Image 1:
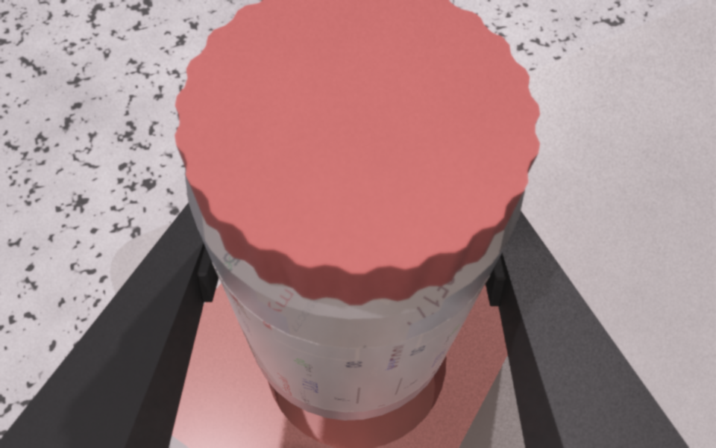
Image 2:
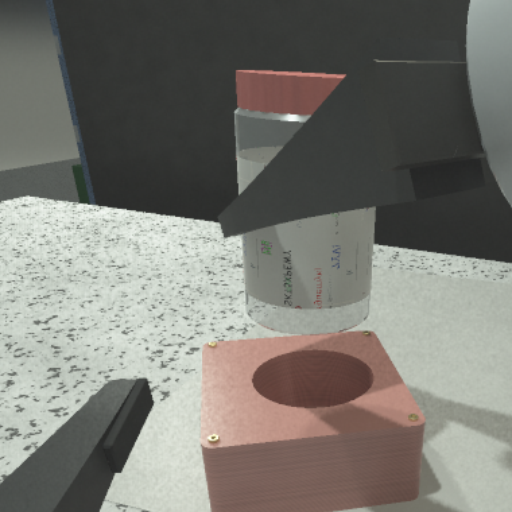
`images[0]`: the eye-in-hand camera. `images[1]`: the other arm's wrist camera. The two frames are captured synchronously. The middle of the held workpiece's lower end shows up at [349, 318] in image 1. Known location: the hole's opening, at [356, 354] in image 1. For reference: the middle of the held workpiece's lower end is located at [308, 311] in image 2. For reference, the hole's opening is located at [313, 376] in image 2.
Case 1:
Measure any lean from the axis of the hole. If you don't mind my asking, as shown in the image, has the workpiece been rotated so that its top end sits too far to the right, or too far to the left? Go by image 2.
Its top end sits 2° too far to the right.
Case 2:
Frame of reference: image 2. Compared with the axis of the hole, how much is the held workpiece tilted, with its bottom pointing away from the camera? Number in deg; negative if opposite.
0
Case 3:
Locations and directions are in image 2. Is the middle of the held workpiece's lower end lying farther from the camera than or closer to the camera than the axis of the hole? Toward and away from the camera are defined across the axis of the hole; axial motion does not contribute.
closer
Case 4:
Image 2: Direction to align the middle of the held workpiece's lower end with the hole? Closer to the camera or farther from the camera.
farther
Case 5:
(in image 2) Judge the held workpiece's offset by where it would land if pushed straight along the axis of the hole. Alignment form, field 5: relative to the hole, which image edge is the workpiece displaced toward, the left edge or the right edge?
Left edge
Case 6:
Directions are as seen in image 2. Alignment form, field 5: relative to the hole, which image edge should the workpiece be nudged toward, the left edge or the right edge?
Right edge
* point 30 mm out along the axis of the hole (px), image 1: [356, 324]
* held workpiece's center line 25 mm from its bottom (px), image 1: [350, 285]
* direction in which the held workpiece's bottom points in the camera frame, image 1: [-0.03, 0.46, 0.89]
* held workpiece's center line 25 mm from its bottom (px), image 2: [308, 259]
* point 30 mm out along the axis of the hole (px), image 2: [311, 321]
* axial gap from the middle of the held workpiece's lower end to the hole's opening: 35 mm
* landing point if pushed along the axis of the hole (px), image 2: [310, 377]
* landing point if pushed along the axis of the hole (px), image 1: [350, 354]
